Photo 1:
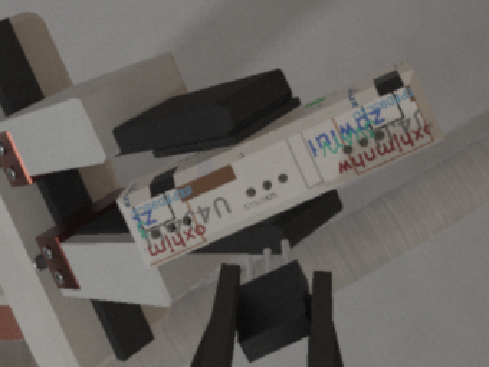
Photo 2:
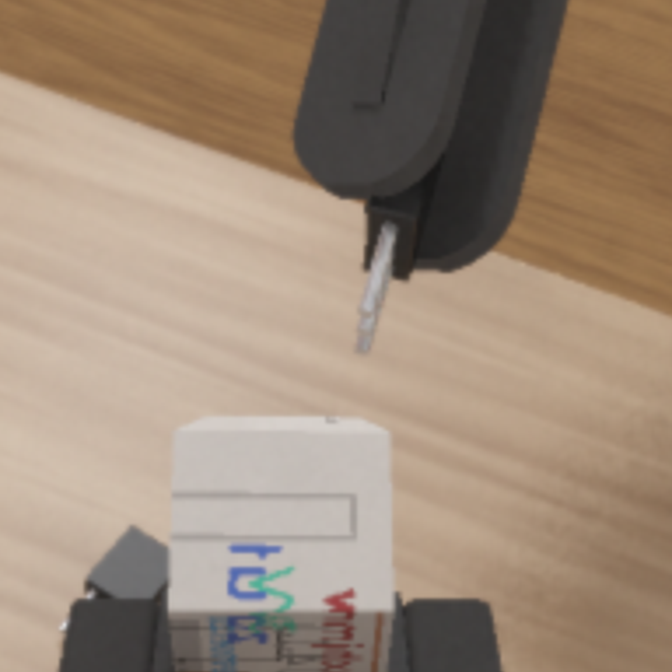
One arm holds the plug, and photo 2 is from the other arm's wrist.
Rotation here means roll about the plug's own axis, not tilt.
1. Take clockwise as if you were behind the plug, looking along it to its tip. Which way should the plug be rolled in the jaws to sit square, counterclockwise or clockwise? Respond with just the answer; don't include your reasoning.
Clockwise
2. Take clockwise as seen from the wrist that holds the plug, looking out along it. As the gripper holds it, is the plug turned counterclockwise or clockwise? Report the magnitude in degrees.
Counterclockwise, 28 deg
